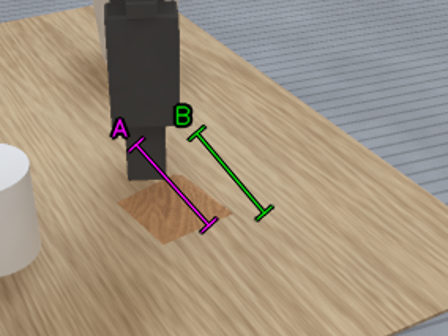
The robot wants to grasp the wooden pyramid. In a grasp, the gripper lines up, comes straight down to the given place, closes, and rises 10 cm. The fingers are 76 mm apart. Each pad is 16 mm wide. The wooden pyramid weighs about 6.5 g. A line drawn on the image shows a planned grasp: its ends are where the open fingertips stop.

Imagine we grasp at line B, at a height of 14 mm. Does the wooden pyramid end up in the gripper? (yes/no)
no
